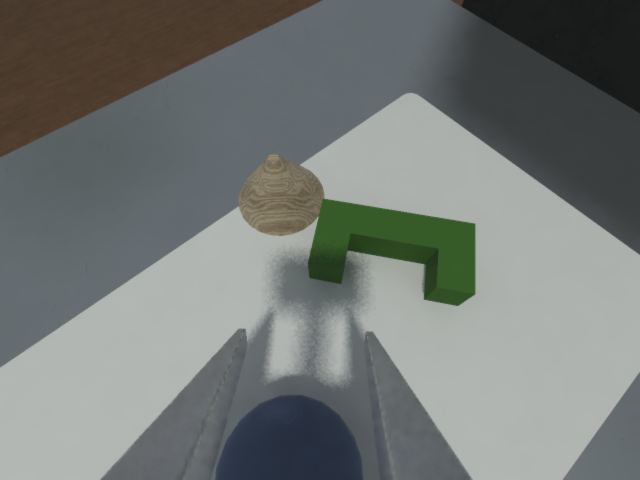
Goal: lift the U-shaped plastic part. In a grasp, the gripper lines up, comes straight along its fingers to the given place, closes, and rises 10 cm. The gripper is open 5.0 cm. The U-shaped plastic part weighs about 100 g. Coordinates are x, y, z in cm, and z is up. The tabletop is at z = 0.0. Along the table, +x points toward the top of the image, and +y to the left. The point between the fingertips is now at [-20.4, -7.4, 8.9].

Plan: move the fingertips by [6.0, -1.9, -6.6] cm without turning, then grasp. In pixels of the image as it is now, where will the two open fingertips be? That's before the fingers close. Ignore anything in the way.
[303, 261] and [376, 263]

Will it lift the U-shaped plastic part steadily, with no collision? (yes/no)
yes

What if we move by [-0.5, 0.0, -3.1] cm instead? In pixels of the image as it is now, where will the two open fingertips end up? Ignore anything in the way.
[258, 357] and [358, 359]

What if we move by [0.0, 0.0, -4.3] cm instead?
[264, 350] and [356, 352]
